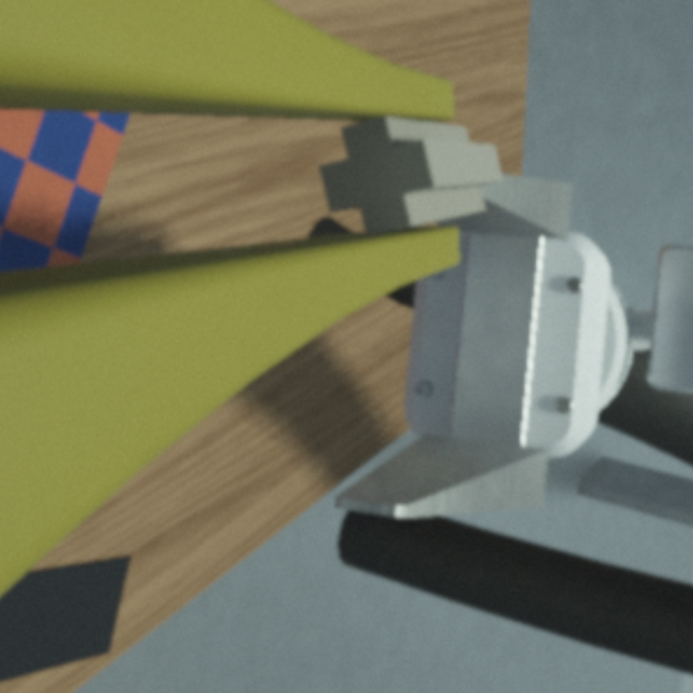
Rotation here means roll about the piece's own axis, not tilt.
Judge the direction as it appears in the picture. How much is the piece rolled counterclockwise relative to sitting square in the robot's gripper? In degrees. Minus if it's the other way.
11.3
